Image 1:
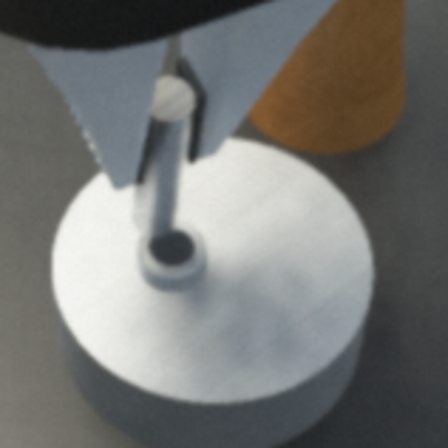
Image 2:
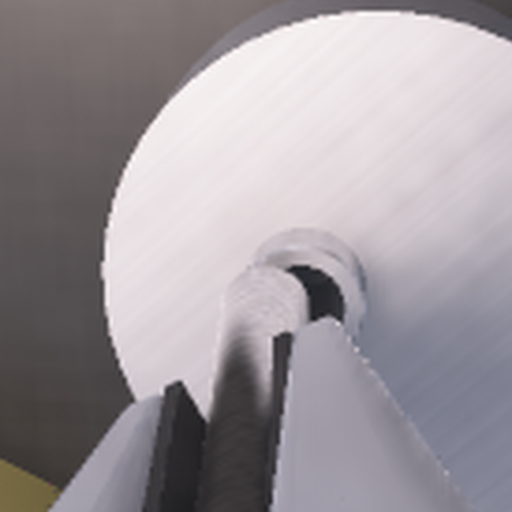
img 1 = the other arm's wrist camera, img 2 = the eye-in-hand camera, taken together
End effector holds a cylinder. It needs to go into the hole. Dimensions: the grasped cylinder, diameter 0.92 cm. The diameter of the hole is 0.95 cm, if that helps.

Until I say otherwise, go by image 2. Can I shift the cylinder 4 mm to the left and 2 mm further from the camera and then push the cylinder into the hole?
Not yet. That move goes the wrong way. Tilt the cylinder's rear end 4 degrees to the left and 5 degrees nearer to the camera, pivoting on its leading end. Shift the cylinder 4 mm to the right and 2 mm further from the camera. Then slide it straight in.
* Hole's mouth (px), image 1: (171, 247)
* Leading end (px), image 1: (154, 216)
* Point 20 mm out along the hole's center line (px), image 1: (173, 186)
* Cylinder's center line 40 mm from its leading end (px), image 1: (167, 101)
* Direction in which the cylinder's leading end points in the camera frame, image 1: [-0.12, 0.44, 0.89]
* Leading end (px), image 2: (265, 306)
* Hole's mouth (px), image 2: (302, 306)
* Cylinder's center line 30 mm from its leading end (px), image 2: (255, 486)
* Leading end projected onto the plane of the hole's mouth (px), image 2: (270, 283)
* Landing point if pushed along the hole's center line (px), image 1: (154, 236)
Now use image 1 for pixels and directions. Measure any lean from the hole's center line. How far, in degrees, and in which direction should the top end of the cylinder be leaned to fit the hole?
3° to the left
